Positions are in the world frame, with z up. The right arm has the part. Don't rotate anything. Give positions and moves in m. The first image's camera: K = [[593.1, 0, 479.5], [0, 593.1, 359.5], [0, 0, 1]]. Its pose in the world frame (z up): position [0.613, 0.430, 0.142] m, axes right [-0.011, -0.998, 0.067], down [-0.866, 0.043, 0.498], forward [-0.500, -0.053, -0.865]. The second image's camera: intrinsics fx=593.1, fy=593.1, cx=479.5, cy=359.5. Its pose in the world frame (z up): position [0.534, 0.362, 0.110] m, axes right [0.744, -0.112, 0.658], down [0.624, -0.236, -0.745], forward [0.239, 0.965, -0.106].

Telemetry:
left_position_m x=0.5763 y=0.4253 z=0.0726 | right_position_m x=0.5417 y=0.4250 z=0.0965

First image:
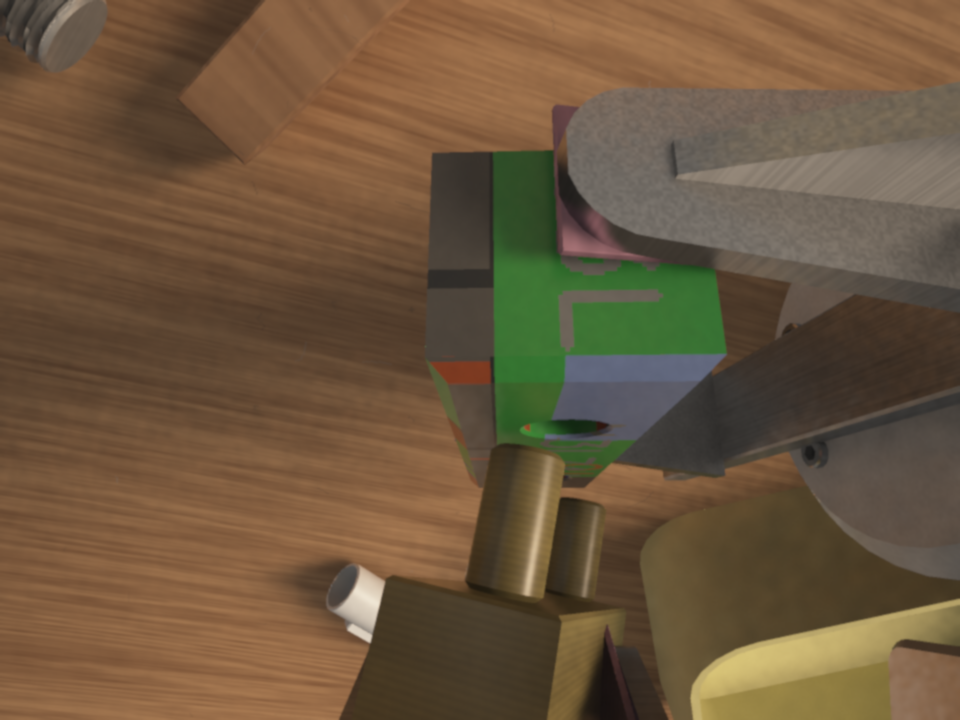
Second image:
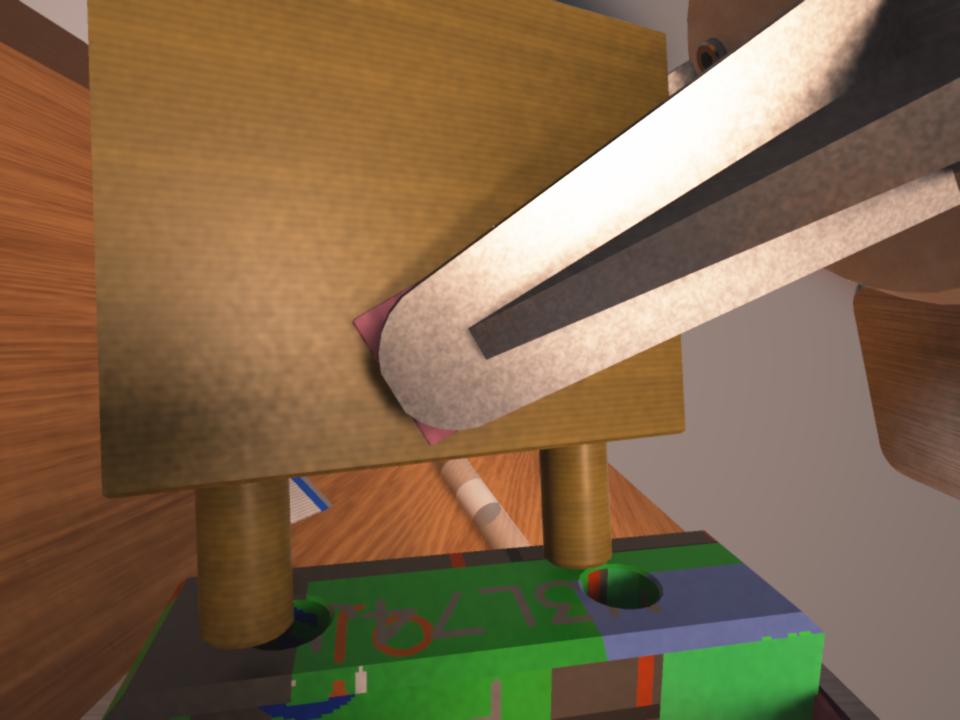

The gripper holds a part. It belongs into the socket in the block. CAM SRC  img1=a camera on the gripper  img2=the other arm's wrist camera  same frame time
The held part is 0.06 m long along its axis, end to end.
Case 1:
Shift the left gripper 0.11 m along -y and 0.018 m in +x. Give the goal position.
x=0.5943 y=0.3153 z=0.0726

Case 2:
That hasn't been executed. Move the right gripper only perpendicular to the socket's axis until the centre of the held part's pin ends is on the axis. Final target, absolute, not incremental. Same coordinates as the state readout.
x=0.5440 y=0.4265 z=0.0984
